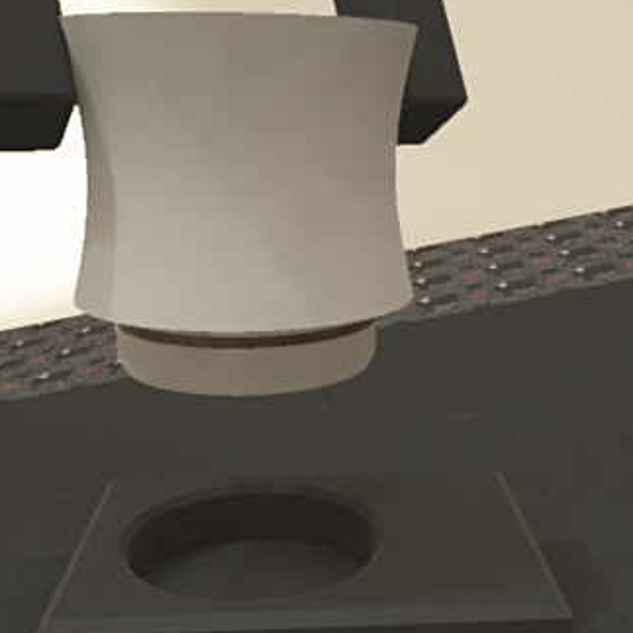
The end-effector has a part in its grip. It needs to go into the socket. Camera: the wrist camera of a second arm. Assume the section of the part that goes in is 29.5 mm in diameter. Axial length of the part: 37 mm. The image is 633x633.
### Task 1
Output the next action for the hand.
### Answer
It's lined up and straight, so push it straight in.

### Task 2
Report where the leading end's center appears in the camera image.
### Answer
[249, 359]

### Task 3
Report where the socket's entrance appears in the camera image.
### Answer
[253, 534]

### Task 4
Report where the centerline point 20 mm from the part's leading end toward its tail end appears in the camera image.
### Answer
[244, 187]

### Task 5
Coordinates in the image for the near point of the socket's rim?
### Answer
[255, 594]

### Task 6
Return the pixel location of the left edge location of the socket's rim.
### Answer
[126, 540]

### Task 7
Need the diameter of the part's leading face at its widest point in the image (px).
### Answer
243 px

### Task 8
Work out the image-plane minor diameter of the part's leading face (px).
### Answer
63 px

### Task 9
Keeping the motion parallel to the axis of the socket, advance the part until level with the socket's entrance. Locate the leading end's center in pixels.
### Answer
[253, 534]

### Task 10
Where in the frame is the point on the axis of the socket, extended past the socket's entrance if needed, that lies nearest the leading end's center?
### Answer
[249, 359]

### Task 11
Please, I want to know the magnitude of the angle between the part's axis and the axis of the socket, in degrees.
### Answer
0°

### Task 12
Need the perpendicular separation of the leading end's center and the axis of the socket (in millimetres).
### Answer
0.0 mm
